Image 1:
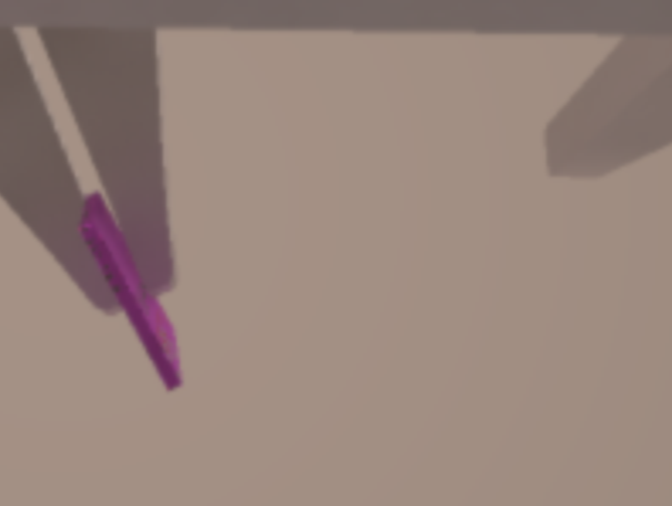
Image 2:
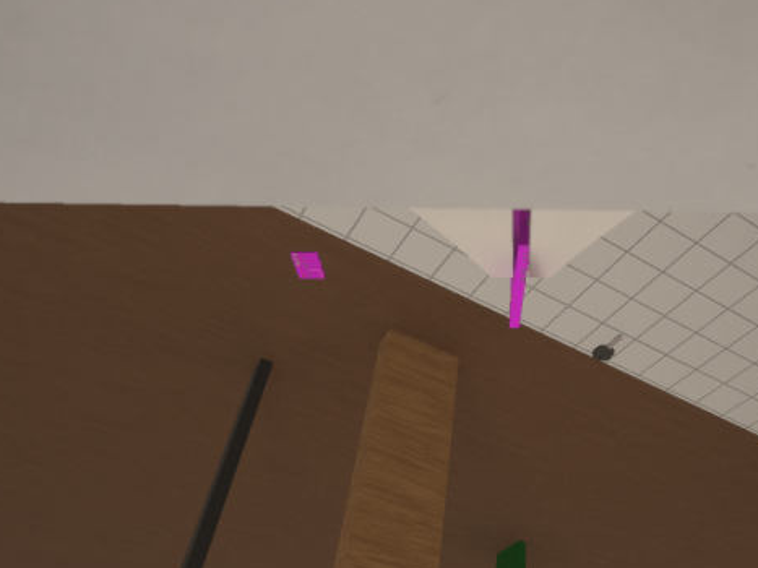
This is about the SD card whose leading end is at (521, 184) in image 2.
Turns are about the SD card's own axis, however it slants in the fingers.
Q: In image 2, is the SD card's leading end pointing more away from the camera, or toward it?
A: away
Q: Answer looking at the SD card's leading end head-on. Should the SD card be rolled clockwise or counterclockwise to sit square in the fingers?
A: clockwise
